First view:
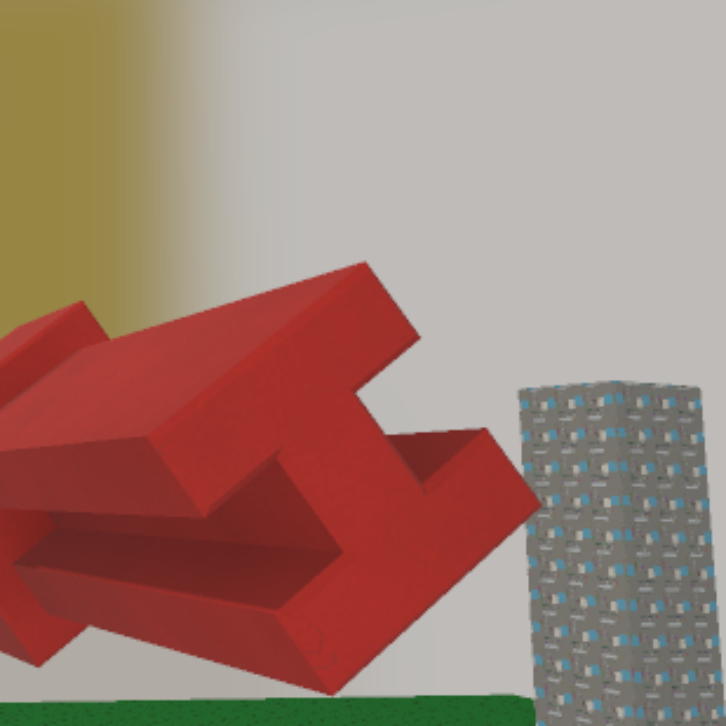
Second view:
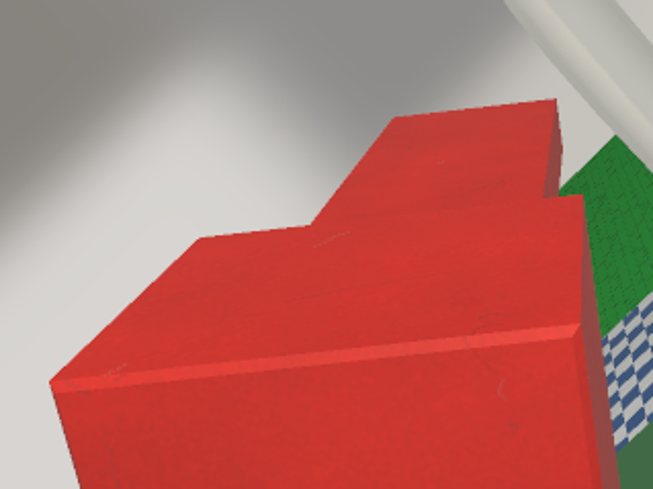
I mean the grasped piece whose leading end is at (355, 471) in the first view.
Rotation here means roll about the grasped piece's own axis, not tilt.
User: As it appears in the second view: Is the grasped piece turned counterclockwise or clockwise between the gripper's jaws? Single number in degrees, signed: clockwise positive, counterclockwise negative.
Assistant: -7
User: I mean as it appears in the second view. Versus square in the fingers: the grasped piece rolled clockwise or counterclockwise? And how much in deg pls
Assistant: 7° counterclockwise
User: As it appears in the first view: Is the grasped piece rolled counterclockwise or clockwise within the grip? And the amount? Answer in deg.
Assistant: 7° clockwise
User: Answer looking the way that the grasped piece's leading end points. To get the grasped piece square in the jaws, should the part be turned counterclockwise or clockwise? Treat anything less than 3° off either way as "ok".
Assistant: Clockwise
